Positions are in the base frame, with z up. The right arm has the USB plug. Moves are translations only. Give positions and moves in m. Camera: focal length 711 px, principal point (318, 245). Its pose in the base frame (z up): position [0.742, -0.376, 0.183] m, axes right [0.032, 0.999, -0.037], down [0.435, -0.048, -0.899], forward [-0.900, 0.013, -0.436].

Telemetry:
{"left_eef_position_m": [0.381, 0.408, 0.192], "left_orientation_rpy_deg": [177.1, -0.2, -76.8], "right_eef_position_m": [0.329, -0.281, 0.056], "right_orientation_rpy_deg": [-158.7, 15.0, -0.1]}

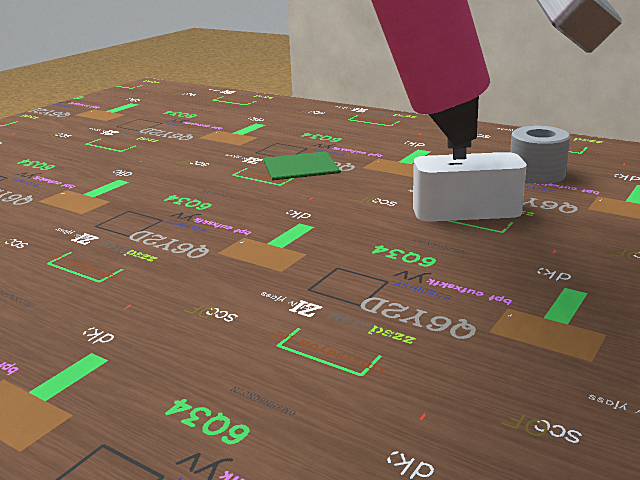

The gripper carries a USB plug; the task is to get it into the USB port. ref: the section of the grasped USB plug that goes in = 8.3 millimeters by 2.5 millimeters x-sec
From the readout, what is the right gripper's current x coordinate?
0.329 m
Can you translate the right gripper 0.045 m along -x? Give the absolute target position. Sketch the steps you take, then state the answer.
Now at [0.329, -0.281, 0.056]
Move by [-0.045, 0.000, 0.000]
x: 0.329 - 0.045 = 0.284
y: -0.281 + 0.000 = -0.281
z: 0.056 + 0.000 = 0.056
Answer: [0.284, -0.281, 0.056]
